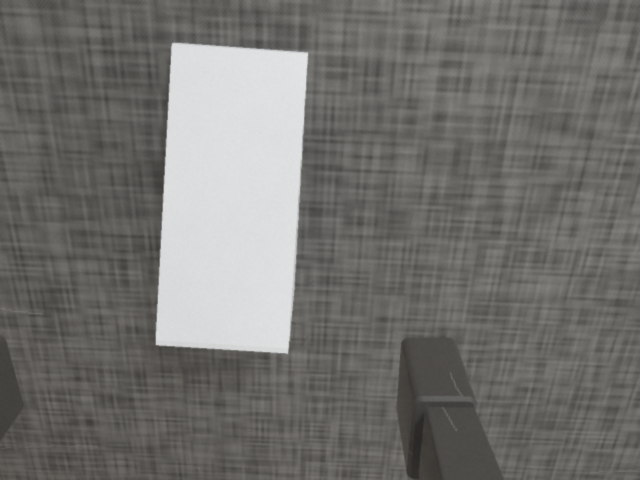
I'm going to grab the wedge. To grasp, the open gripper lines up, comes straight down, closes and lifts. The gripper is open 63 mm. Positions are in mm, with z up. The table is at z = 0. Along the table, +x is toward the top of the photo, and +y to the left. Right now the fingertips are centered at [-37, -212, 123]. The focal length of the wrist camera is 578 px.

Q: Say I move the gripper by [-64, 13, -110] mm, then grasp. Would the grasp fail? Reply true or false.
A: true

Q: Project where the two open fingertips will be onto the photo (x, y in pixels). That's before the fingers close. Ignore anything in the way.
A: [158, 326] and [322, 328]
